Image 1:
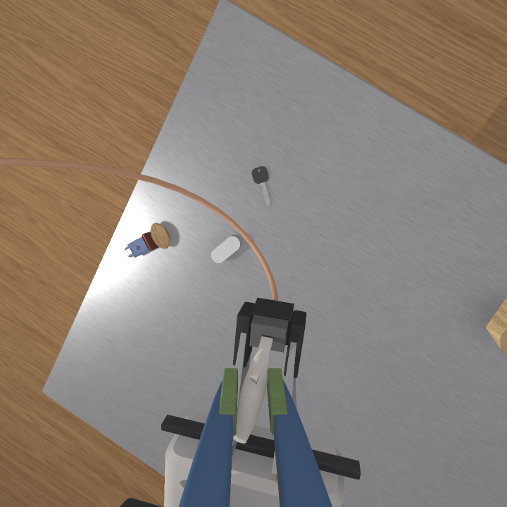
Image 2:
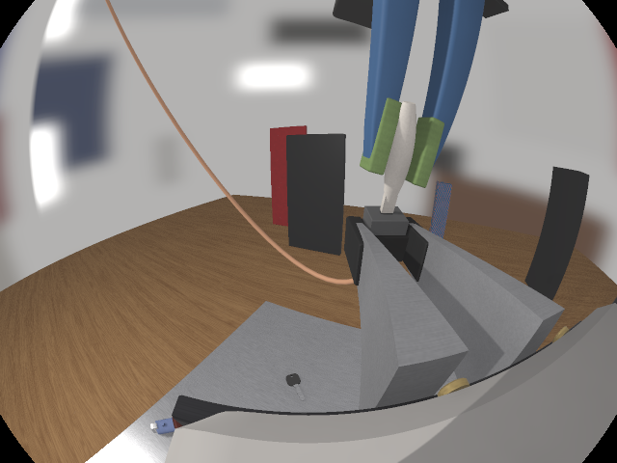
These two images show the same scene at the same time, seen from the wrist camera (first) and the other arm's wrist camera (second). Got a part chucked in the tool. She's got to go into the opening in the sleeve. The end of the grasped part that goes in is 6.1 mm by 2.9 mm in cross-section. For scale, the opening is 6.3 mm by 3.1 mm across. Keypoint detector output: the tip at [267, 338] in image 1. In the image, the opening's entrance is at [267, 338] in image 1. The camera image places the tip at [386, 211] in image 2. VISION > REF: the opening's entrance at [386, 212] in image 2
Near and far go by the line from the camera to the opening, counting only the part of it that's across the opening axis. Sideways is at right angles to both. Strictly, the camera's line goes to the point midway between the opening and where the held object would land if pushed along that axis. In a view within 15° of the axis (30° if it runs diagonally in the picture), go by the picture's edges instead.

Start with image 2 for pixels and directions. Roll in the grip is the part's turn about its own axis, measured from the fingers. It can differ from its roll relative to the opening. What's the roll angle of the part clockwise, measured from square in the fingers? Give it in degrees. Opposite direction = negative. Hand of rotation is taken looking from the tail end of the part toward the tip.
0
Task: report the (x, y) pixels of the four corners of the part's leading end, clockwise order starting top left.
[379, 209], [391, 209], [393, 213], [381, 213]
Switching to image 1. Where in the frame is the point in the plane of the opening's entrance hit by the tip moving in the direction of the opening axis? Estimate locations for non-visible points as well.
[267, 338]
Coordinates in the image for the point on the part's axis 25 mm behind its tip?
[256, 380]
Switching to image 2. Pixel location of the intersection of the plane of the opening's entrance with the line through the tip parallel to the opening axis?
[386, 212]
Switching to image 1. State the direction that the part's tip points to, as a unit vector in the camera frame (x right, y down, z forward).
[0.25, -0.61, 0.75]
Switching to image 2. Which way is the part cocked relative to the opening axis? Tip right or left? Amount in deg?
4° left
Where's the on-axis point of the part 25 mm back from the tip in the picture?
[397, 166]
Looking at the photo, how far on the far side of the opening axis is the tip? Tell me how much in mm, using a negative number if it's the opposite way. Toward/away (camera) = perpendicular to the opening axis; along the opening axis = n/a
0
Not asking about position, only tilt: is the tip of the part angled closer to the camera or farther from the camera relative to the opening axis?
Farther
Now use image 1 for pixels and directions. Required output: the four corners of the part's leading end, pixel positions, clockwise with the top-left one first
[261, 336], [273, 338], [272, 341], [261, 339]
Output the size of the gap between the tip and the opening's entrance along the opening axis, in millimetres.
1
